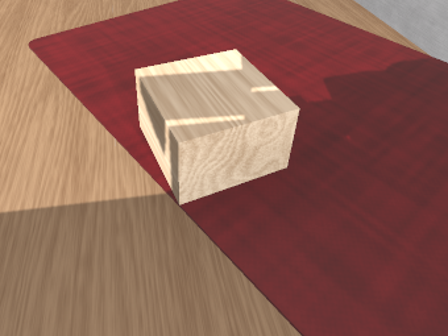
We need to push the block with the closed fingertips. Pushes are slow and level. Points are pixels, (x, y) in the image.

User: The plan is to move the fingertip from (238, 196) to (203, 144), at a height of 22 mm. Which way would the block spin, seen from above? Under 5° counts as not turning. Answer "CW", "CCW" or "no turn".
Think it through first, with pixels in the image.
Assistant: In the image, it goes mostly up.
The center of mass is at (210, 118). Projected to the push's height, it's at (211, 109).
The push's line passes left of the center of mass.
Pushing up, left of the center of mass, turns it clockwise.
Answer: CW
